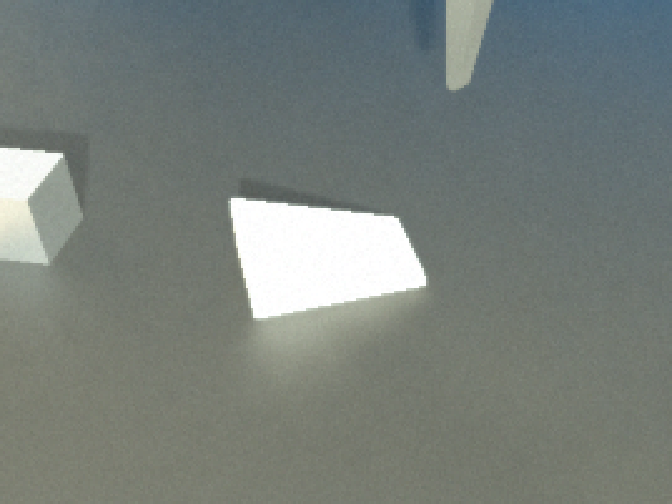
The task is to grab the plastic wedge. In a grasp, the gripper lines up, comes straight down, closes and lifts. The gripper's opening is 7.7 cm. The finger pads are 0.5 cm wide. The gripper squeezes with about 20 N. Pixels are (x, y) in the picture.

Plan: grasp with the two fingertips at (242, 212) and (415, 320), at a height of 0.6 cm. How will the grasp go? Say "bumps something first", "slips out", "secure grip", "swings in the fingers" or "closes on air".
secure grip
